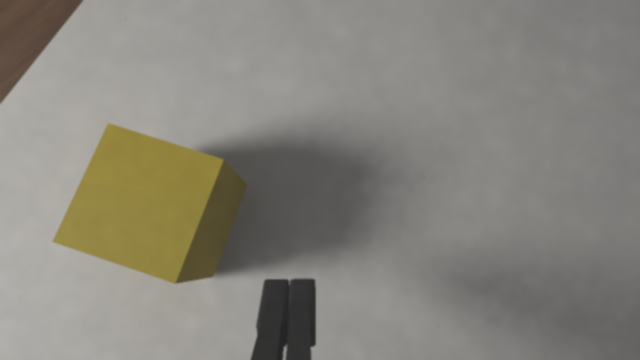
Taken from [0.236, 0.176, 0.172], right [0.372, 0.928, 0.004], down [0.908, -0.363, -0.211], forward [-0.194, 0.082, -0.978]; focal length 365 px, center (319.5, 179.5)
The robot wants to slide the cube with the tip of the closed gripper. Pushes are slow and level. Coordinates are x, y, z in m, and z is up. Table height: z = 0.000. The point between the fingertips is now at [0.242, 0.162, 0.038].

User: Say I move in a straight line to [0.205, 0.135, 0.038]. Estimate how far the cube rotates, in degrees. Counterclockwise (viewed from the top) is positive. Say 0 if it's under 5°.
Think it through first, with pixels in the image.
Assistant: The push goes from [290, 289] to [184, 221].
In the image, it goes mostly left.
The center of mass is at [166, 208]. Projected to the push's height, it's at [149, 202].
The push's line passes through the center of mass.
Pushing left, through the center of mass, slides it with almost no turn.
Answer: 0

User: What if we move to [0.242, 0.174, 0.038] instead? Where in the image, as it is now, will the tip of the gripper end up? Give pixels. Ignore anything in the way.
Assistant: [320, 277]

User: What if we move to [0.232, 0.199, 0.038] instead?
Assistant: [375, 223]
